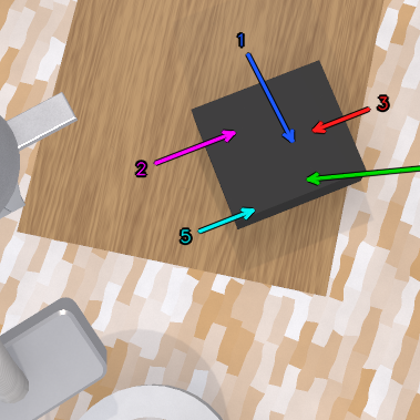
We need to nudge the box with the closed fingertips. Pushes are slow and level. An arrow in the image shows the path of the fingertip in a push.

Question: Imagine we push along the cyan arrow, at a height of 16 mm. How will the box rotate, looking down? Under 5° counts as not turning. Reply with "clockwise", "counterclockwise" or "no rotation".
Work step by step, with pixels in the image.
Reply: The push goes from [199, 231] to [252, 210].
In the image, it goes mostly right.
The center of mass is at [277, 146].
The push's line passes below the center of mass.
Pushing right, below the center of mass, turns it counterclockwise.
Answer: counterclockwise
